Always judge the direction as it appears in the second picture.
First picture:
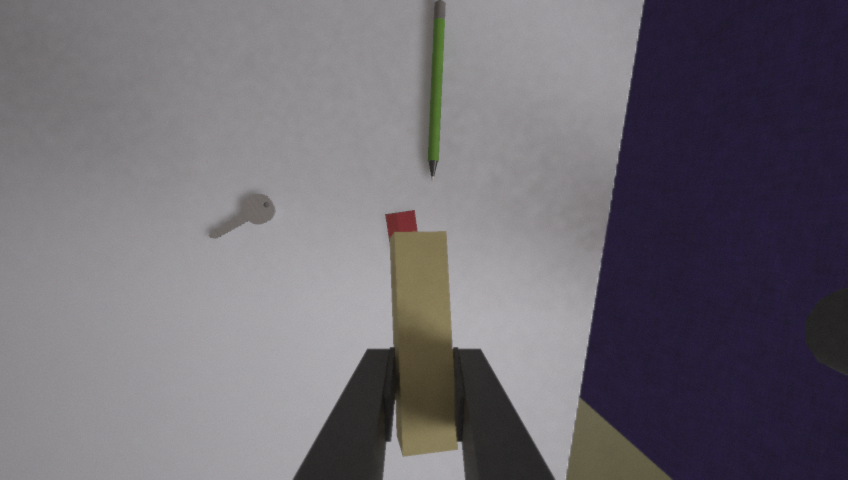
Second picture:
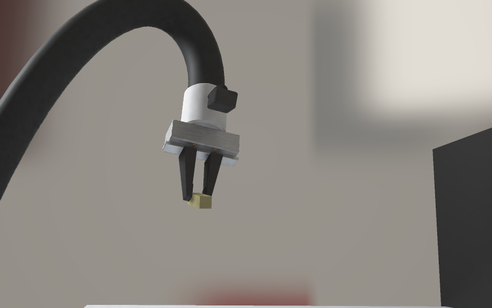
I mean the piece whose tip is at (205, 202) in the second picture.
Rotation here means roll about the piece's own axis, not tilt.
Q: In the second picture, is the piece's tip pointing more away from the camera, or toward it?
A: toward
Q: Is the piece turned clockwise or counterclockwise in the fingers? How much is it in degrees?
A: counterclockwise, 10 degrees
